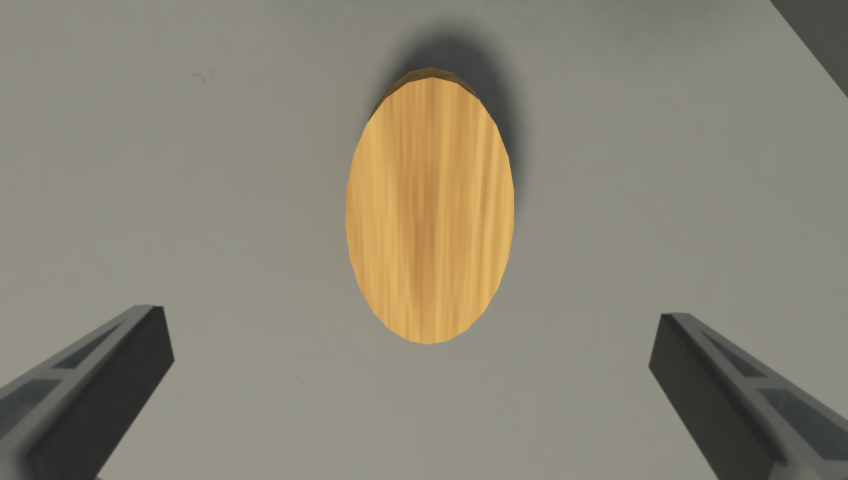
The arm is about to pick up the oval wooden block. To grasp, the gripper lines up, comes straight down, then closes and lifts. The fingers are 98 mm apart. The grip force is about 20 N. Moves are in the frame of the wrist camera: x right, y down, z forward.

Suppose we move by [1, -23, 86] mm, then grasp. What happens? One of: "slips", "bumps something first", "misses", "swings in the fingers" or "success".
misses

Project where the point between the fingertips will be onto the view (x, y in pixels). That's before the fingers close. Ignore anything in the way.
[419, 229]

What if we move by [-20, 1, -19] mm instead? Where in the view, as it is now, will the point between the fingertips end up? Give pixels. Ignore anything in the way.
[293, 362]

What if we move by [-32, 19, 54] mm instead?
[313, 367]

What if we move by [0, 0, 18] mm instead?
[415, 322]

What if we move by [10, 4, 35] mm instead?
[451, 327]
